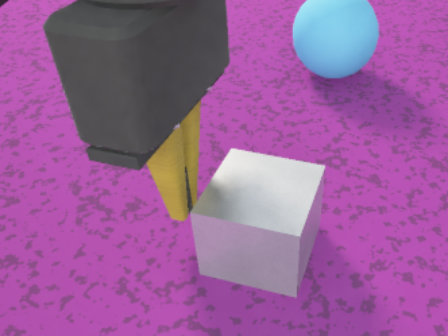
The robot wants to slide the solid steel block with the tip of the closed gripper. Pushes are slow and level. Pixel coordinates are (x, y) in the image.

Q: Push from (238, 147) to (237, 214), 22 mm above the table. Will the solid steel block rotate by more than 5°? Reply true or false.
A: true
